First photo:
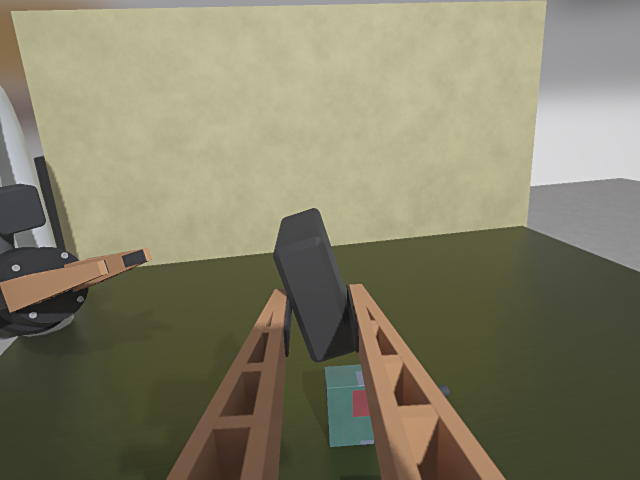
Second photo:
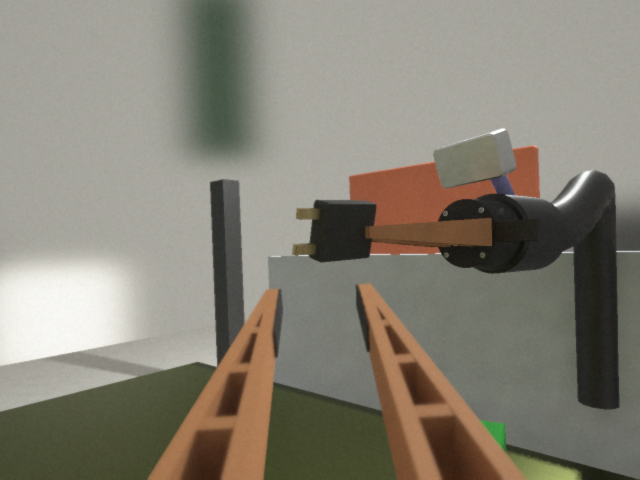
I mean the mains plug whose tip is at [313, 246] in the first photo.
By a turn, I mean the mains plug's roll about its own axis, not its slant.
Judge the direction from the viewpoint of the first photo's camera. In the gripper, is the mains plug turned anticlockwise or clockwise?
Anticlockwise
